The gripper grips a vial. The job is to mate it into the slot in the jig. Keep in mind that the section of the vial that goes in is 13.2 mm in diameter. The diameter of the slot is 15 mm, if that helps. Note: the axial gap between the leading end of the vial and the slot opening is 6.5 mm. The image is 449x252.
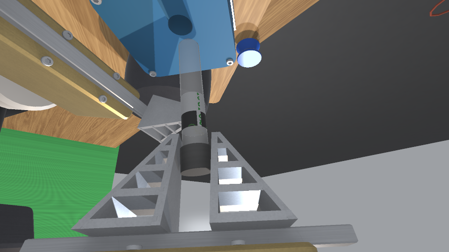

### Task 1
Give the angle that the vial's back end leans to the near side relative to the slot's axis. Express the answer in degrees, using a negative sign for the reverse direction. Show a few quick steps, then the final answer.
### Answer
Tip at (188, 45)
50 mm back along its center line: (193, 111)
If it were straight, that would be at (186, 112)
The difference has a component of 1.6 px to the near side
At about 0.87 px/mm, that's 1.6 / 0.87 = 1.8 mm
Its back end leans asin(1.8 / 50) = 2° that way, so its tip points to the far side
Answer: 2

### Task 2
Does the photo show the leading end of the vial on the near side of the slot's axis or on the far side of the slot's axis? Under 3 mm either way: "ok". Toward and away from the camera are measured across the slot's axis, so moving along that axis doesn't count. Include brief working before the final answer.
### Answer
Tip at (188, 45), slot at (180, 25)
Gap along the axis ≈ 6.5 mm
Pushed straight in, it lands at (189, 38)
Its miss has a component of 11.7 px to the far side
Scale that way ≈ 1.27 px/mm
Offset = 11.7 / 1.27 = 9.2 mm
Answer: Far side

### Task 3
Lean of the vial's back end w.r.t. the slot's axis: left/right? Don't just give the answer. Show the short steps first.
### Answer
Tip at (188, 45)
50 mm back along its center line: (193, 111)
If it were straight, that would be at (186, 112)
The difference has a component of 7.0 px right
At about 1.83 px/mm, that's 7.0 / 1.83 = 3.8 mm
Its back end leans asin(3.8 / 50) = 4° that way, so its tip points left
Answer: Right
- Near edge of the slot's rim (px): (180, 14)
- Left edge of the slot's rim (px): (167, 23)
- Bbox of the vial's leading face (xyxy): [179, 38, 197, 52]
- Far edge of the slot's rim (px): (179, 35)
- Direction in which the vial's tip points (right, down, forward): [-0.12, -0.89, 0.43]
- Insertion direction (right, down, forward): [-0.04, -0.91, 0.42]
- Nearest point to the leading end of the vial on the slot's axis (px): (179, 33)
